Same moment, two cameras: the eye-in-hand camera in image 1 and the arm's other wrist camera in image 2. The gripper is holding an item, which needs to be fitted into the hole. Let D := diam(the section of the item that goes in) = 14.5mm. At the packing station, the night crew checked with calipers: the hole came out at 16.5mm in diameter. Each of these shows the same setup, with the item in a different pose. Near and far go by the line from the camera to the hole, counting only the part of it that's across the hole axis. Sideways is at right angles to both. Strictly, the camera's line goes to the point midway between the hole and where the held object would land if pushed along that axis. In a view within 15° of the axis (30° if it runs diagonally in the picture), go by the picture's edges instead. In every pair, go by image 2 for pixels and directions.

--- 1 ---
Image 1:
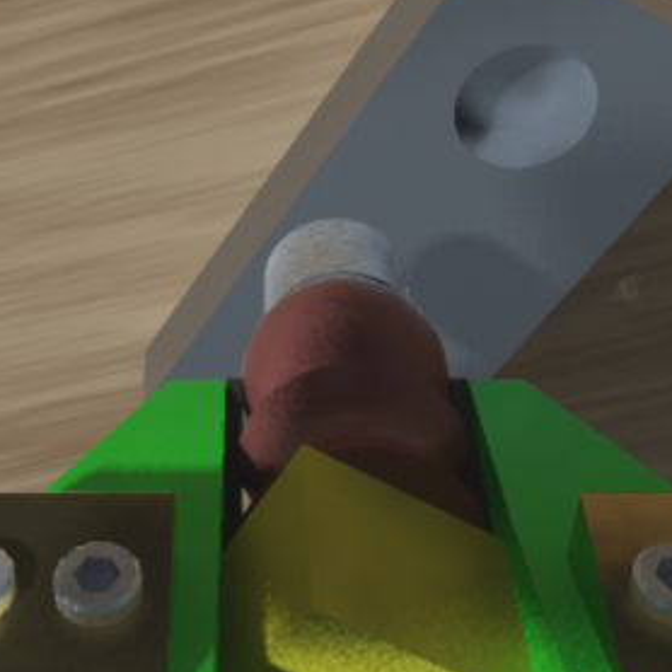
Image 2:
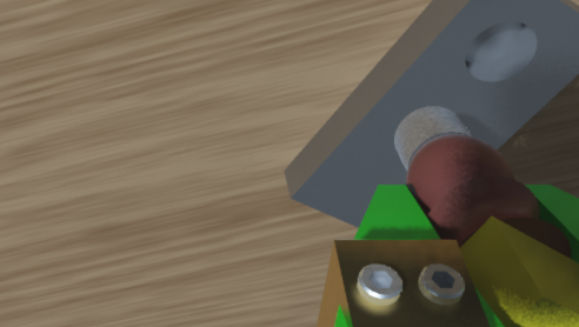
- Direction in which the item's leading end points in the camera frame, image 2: [0.00, -0.48, 0.88]

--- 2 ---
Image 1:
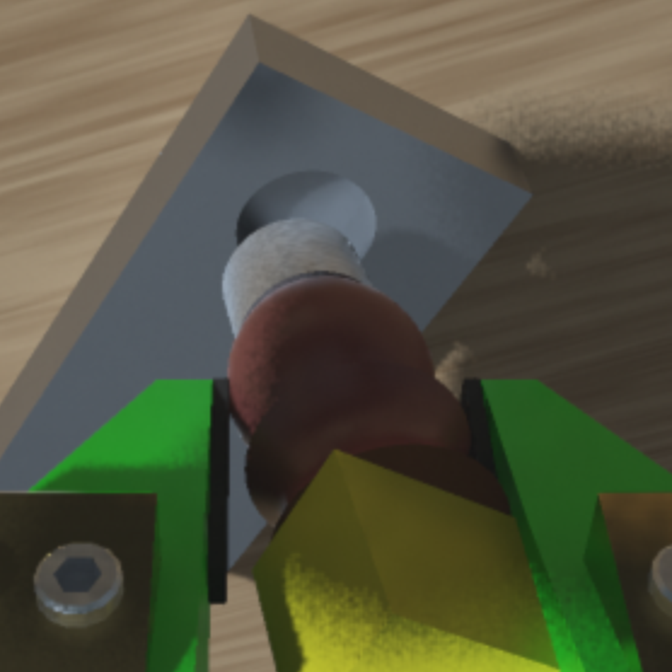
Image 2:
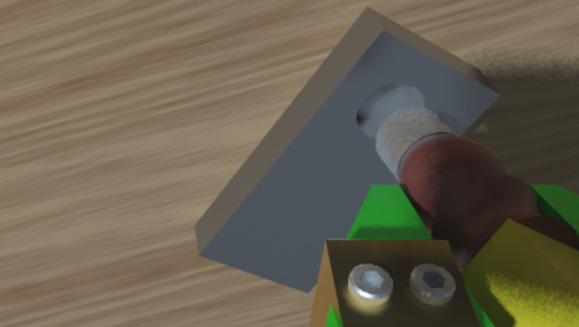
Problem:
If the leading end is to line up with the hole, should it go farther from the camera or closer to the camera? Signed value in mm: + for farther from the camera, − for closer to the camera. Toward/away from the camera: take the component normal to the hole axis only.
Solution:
8.5
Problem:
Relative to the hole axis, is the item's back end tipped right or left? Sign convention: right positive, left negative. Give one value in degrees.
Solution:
7.1
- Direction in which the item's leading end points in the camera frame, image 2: [-0.16, -0.47, 0.87]
